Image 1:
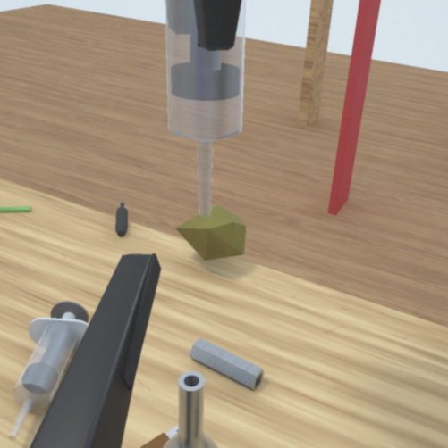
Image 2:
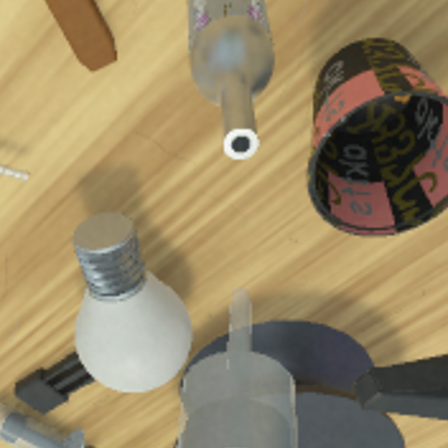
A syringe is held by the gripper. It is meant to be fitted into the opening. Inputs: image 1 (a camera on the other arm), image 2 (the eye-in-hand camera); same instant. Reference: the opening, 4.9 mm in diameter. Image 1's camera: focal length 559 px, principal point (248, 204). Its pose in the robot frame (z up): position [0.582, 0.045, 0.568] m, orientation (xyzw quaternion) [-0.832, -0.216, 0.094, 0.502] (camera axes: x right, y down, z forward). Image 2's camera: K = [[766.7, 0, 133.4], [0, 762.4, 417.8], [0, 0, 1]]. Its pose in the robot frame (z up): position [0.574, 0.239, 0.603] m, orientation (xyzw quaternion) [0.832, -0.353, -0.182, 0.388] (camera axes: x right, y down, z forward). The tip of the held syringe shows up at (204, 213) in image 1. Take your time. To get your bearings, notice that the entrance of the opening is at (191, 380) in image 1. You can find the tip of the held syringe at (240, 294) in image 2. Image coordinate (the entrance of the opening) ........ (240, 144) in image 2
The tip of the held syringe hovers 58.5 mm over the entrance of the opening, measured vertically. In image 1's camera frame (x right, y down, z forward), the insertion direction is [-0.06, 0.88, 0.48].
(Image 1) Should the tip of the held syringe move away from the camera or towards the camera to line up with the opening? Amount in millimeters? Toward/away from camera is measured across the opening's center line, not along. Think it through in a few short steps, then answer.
Image 1: tip at (204, 213), opening at (191, 380)
Image 2: tip at (240, 294), opening at (240, 144)
Let g be the gap along the axis, d the offset away from image 1's camera, and s the offset to the right in image 1
s ≈ 2.8 mm
In image 1 it looks 43.7 mm out along the axis: 0.69 g + 0.72 d - 0.01 s = 43.7
In image 2 it looks -3.0 mm across the axis (right is positive): -0.91 d + 0.41 s = -3.0
Solving: g = 58.6 mm, d = 4.6 mm
=> towards, 4.6 mm
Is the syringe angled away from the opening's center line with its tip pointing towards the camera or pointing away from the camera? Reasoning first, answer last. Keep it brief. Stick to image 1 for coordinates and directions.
If it were straight, the syringe would be seen about 60° from end-on
It's seen about 65° from end-on
Its tail end leans 65 - 60 = 5° away from the camera, so its tip points towards the camera
=> towards
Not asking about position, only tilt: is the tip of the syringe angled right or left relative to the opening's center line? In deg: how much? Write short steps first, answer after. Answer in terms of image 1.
Tip at (204, 213)
30 mm back along its center line: (205, 106)
If it were straight, that would be at (207, 109)
The difference has a component of 2.4 px left
At about 4.01 px/mm, that's 2.4 / 4.01 = 0.6 mm
Its tail end leans asin(0.6 / 30) = 1° that way, so its tip points right
=> right, 1 degree
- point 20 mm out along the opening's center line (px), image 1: (192, 332)
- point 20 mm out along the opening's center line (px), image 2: (246, 192)
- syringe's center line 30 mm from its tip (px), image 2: (237, 415)
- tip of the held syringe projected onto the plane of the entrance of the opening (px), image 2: (226, 129)
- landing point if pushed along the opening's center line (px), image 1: (200, 370)
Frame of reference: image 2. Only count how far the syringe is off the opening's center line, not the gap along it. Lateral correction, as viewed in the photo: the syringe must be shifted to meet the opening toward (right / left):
Right
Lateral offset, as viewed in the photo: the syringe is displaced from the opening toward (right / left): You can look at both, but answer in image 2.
Left
